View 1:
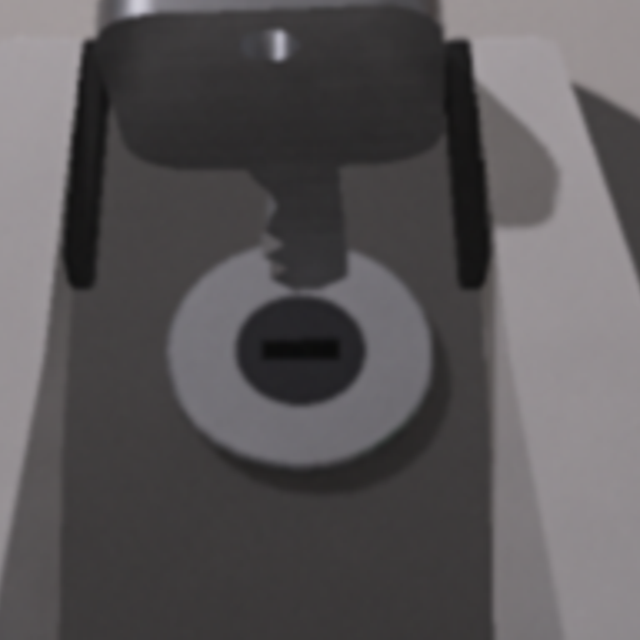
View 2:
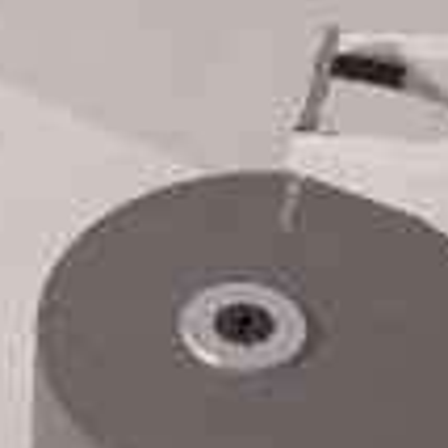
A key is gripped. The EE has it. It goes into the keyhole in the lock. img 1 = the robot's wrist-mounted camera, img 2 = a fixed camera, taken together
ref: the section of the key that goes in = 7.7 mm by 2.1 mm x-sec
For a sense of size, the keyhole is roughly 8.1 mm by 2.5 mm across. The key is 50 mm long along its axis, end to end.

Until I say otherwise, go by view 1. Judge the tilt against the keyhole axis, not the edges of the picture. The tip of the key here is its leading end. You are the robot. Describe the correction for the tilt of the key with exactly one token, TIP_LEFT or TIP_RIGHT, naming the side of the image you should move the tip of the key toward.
TIP_LEFT
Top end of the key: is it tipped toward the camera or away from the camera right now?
toward
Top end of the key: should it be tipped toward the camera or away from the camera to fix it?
away
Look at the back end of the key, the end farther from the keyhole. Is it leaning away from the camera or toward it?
Toward it
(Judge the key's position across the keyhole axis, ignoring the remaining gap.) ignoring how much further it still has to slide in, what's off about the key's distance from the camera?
it's too close
